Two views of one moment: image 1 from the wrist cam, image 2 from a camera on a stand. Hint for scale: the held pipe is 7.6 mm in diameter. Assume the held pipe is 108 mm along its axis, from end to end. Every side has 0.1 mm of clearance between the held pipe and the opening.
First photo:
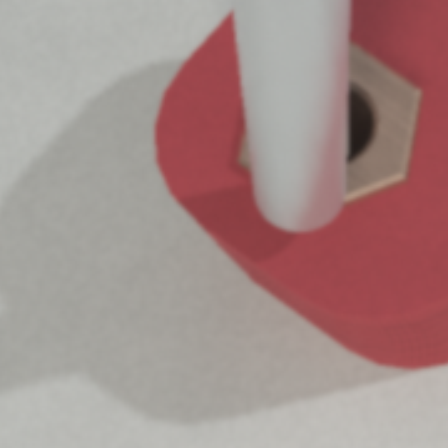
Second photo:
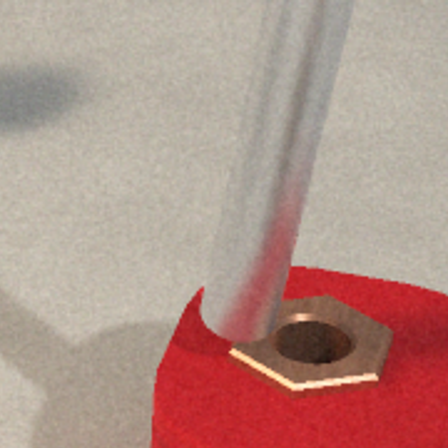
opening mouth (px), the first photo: (329, 123)
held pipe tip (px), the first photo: (300, 190)
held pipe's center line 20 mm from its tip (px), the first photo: (296, 103)
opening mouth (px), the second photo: (312, 338)
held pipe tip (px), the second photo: (238, 314)
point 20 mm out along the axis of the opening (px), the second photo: (329, 161)
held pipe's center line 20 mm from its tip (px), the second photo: (273, 158)
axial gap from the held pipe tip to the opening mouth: 3.8 mm
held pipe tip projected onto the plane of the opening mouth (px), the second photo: (236, 346)
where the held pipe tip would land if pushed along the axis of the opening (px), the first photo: (310, 204)
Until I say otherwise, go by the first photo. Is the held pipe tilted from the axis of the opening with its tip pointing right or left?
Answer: left
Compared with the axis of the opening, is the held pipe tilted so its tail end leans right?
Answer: yes
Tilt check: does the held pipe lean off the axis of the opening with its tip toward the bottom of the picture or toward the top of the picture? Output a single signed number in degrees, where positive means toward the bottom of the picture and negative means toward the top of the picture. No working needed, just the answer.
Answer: 1
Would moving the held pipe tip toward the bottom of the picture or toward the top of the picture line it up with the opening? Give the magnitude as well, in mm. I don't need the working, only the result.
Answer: 7.8 mm up
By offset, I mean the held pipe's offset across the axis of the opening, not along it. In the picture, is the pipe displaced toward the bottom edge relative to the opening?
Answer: Yes
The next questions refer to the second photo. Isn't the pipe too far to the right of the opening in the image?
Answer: No
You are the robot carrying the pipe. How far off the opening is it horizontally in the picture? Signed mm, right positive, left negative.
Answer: -7.4 mm
